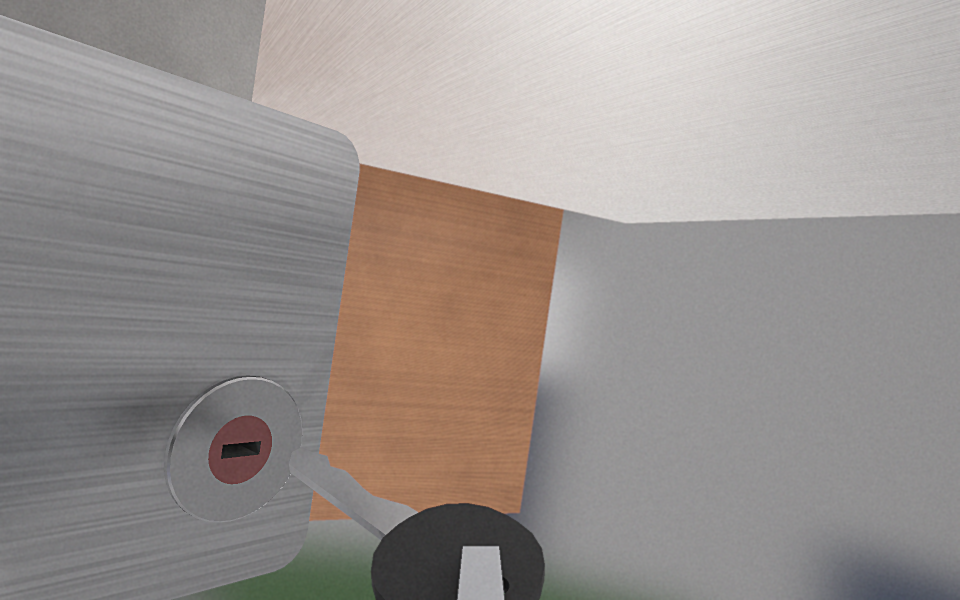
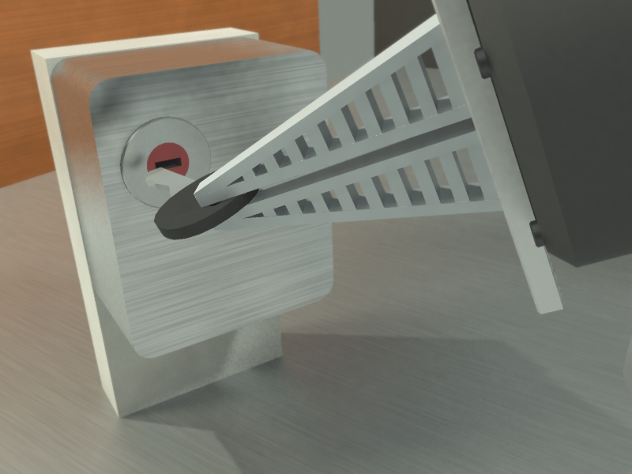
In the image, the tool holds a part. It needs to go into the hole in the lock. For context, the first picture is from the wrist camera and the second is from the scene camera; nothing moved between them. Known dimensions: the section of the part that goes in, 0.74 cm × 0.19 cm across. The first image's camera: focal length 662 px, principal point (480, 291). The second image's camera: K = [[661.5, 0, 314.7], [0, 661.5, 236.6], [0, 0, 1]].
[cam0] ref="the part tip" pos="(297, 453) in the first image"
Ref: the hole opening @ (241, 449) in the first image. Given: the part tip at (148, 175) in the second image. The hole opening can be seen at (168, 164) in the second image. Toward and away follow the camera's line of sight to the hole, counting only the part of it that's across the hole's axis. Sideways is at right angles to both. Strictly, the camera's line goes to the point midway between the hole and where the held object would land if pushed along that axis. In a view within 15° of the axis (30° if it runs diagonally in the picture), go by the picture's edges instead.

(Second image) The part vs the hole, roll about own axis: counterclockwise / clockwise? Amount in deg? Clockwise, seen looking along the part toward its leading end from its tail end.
counterclockwise, 21°

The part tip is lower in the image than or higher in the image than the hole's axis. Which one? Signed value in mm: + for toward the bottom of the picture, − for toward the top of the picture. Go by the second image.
0.6

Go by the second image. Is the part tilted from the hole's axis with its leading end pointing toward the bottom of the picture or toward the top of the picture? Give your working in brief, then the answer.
Leading end at (148, 175)
50 mm back along its center line: (216, 204)
If it were straight, that would be at (219, 231)
The difference has a component of 26.3 px toward the top of the picture
At about 4.07 px/mm, that's 26.3 / 4.07 = 6.5 mm
Its tail end leans asin(6.5 / 50) = 7° that way, so its leading end points toward the bottom of the picture
So: down

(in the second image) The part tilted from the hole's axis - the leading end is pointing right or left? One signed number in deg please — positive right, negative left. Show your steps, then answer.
Leading end at (148, 175)
50 mm back along its center line: (216, 204)
If it were straight, that would be at (219, 231)
The difference has a component of 1.1 px left
At about 4.1 px/mm, that's 1.1 / 4.1 = 0.3 mm
Its tail end leans asin(0.3 / 50) = 0° that way
So: 0
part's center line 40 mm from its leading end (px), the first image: (438, 553)
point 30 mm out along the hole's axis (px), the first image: (338, 498)
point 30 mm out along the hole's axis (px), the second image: (207, 191)
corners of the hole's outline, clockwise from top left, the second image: (154, 162), (180, 157), (181, 165), (156, 171)
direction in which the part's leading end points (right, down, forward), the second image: [-0.52, -0.21, 0.83]
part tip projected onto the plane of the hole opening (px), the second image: (141, 170)
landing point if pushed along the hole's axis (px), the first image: (279, 445)

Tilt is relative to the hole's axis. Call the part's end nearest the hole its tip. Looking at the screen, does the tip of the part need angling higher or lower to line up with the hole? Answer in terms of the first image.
Lower
